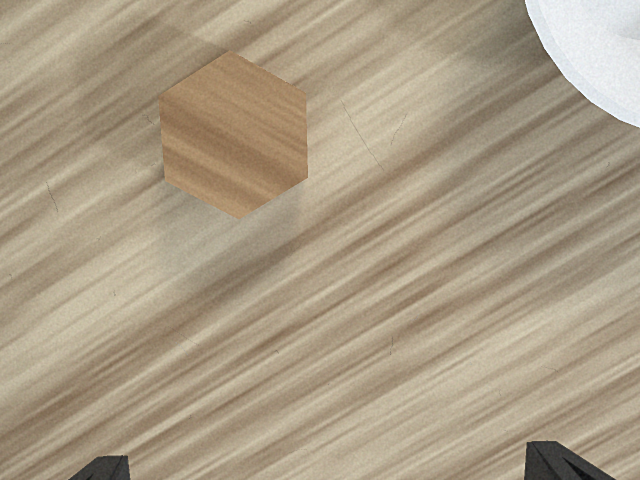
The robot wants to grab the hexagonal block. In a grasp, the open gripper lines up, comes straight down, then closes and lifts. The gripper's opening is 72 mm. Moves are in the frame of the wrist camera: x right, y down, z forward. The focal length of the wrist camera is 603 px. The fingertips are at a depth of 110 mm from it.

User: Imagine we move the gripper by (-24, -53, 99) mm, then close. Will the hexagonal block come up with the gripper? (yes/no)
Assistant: no
